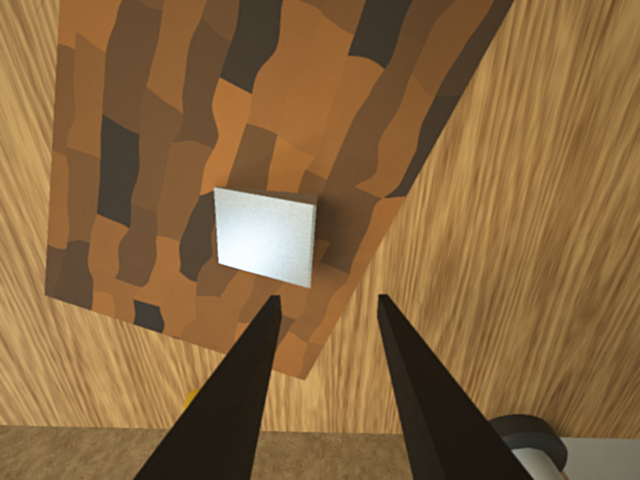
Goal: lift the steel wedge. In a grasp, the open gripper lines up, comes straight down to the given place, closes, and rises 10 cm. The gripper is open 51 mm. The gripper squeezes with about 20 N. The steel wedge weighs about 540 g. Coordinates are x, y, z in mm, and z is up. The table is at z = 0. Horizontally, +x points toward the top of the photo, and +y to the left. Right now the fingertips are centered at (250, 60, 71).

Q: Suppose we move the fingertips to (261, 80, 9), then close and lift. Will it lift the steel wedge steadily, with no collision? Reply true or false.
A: false

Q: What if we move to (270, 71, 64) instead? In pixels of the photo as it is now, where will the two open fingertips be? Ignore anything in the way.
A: (259, 265) and (355, 264)

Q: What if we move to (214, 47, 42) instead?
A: (309, 324) and (385, 324)
